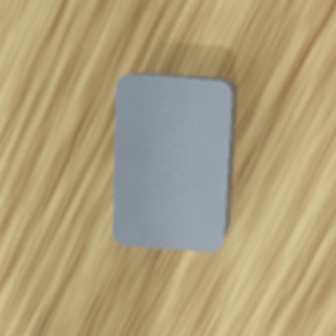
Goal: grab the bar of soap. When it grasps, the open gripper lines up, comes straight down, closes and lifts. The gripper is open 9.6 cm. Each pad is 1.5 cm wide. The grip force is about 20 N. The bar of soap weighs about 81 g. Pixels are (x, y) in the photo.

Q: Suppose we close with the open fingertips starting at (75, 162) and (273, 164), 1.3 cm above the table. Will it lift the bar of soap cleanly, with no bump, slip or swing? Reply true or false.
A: true
